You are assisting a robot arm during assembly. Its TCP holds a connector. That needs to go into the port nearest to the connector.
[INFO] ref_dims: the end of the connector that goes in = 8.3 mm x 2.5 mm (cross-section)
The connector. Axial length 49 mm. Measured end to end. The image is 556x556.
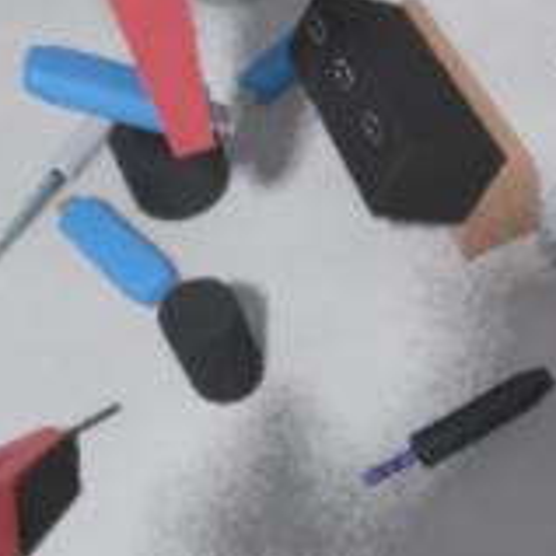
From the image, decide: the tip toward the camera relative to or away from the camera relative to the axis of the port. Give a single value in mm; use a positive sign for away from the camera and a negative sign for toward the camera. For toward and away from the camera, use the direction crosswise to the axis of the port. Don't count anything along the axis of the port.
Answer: 2.2

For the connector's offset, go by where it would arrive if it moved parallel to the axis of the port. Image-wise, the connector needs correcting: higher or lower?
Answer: Higher

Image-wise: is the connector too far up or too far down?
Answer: Too far down

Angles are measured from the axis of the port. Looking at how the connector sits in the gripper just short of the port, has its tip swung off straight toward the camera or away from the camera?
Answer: Its tip has swung 5.1° toward the camera.

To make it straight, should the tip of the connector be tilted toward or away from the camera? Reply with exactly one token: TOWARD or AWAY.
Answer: AWAY

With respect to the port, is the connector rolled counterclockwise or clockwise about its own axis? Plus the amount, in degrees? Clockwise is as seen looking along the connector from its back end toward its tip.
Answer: Hard to tell from this view: somewhere between 37.0° clockwise and 5.0° counterclockwise. A closer look or another angle would help.

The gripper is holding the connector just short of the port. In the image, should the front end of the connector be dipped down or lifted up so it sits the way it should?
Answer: up

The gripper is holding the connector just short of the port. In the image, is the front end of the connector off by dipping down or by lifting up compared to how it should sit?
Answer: down

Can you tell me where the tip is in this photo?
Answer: (233, 119)

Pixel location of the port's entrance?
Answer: (372, 126)

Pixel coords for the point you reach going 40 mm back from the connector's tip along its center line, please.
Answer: (65, 77)

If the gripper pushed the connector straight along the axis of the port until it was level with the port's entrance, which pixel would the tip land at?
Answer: (365, 139)

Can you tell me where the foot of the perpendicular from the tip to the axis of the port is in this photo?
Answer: (240, 105)
